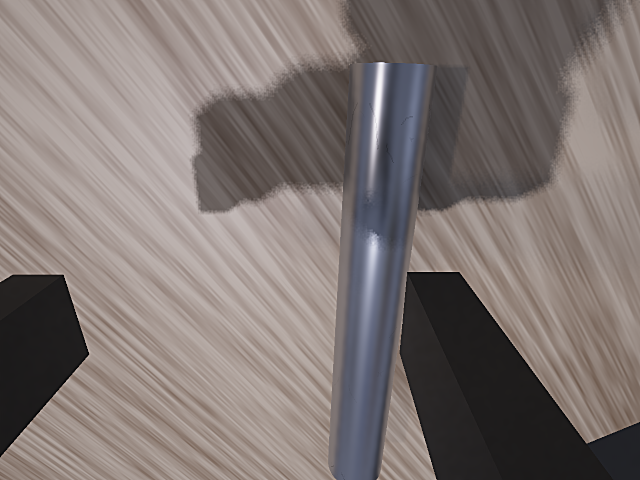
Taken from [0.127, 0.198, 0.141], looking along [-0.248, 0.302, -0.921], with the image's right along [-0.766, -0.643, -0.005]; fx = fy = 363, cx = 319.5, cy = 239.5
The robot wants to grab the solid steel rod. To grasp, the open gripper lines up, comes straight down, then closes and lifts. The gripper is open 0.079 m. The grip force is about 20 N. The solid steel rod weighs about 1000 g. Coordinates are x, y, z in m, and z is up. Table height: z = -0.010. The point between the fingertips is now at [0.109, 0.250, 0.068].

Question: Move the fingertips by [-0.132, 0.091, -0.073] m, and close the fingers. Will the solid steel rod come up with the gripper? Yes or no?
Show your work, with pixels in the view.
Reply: Open fingertips: [292, 463] and [425, 463]
Their height above the table: 0.005 m
Way in: clear.
Between the pads: nothing. They close 0.003 m to the side of it.
Answer: No
